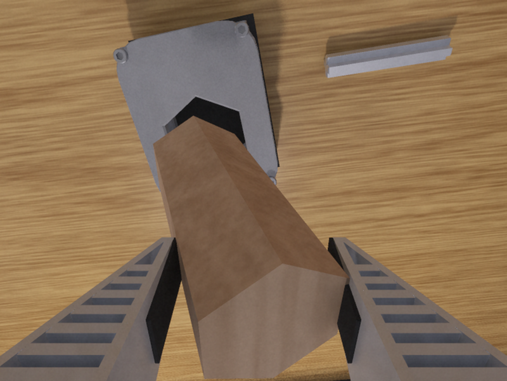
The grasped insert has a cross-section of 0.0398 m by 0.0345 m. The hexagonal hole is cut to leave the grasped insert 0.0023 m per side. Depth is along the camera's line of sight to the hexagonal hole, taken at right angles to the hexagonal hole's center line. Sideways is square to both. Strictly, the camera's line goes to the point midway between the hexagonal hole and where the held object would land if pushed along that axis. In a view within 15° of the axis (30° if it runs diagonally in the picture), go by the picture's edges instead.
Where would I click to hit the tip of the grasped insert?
(196, 160)
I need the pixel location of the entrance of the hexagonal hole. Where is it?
(206, 140)
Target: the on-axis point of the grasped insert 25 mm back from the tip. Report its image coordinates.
(210, 188)
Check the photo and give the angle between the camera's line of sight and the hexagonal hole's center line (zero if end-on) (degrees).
19.7
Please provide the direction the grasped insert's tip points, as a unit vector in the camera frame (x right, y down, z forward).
[-0.34, -0.50, 0.80]
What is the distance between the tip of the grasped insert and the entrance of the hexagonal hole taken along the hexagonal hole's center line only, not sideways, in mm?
31.3
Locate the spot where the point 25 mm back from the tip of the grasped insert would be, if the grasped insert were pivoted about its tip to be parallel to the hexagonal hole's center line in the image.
(186, 184)
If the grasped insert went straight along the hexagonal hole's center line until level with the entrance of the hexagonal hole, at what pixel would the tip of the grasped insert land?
(206, 138)
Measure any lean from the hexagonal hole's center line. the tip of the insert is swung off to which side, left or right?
left
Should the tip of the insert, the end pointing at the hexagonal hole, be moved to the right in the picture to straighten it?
Yes
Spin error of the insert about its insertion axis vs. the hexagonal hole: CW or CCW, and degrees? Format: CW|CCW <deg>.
CW 11.1
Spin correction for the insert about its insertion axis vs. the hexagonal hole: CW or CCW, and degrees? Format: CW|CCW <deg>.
CCW 11.1
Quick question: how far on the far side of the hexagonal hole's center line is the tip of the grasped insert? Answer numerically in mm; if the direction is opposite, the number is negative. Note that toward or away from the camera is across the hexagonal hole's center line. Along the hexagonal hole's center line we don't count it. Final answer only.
-1.0
